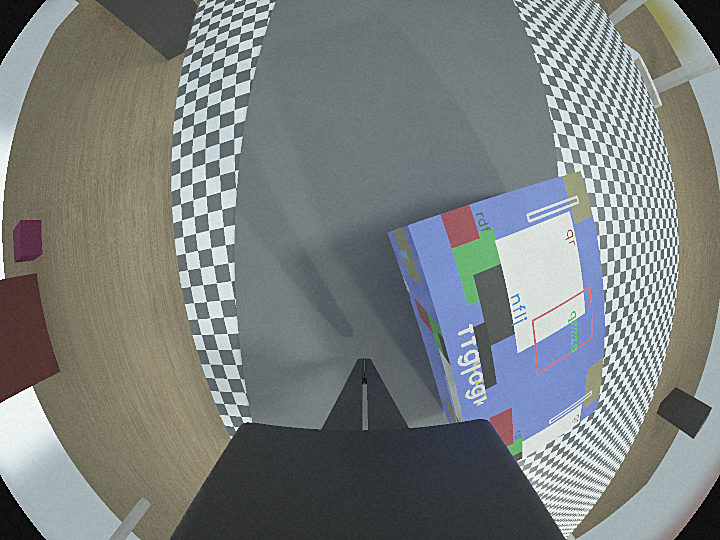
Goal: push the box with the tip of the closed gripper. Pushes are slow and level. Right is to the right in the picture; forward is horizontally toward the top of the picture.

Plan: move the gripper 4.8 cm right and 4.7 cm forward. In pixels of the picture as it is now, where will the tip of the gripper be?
(443, 288)

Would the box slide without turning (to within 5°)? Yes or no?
No
